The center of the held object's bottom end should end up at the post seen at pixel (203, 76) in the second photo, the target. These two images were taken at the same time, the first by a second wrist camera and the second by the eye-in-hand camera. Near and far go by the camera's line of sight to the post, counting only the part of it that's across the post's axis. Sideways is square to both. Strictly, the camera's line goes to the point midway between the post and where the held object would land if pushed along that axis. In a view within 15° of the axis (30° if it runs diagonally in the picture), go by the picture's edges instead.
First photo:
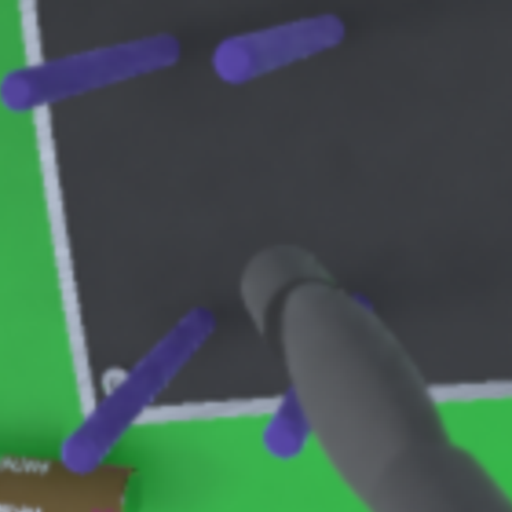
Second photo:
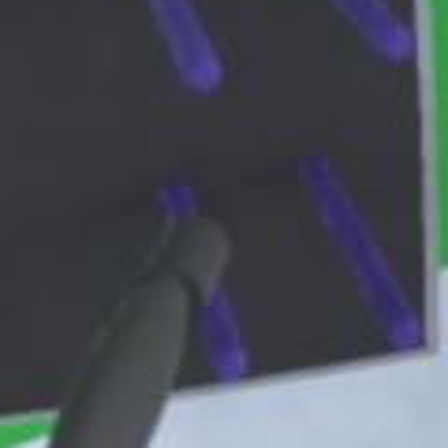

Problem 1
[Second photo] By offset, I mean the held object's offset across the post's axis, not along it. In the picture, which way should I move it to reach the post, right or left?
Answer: right
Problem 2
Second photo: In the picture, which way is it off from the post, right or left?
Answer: left
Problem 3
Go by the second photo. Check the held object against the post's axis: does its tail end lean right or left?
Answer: Left
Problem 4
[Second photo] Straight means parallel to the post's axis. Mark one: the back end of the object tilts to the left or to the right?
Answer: left
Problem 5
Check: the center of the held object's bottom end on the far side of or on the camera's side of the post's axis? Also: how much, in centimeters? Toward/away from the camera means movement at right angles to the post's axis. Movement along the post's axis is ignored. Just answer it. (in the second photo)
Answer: Far side, 1.9 cm
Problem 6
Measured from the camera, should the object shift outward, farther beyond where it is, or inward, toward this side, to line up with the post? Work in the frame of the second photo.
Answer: Inward
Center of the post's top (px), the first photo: (282, 441)
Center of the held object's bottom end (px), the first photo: (282, 284)
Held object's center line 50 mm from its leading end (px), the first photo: (390, 441)
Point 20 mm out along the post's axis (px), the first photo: (246, 506)
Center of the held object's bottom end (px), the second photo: (195, 245)
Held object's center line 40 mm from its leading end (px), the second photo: (114, 406)
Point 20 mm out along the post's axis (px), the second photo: (229, 134)
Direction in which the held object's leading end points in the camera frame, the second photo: [0.35, -0.32, 0.88]
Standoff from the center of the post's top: 0.7 cm
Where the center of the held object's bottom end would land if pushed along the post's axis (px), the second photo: (187, 222)
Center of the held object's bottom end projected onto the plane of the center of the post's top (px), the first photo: (294, 270)
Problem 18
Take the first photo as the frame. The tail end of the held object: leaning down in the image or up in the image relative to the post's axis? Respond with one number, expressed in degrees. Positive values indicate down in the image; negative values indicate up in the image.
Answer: 1.4
